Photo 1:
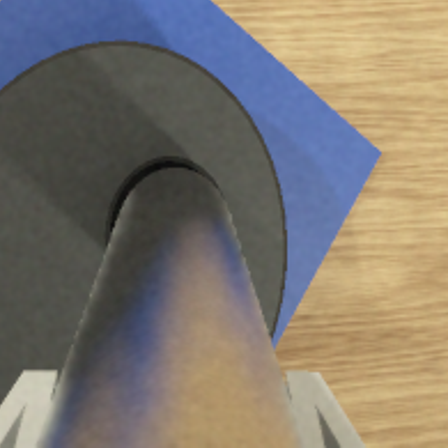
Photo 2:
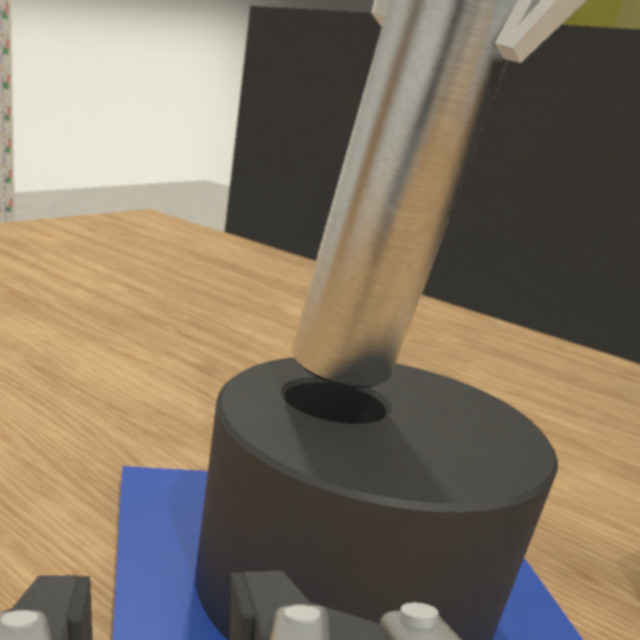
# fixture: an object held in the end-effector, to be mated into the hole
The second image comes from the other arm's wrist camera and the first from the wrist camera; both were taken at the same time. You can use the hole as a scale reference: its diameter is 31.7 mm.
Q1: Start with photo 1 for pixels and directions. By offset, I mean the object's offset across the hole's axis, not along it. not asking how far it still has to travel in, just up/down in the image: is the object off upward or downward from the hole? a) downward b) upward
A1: b
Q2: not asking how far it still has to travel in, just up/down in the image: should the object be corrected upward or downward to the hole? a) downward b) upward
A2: a
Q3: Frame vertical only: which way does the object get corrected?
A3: Toward the bottom
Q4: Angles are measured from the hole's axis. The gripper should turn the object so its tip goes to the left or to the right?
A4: So the tip goes to the left.
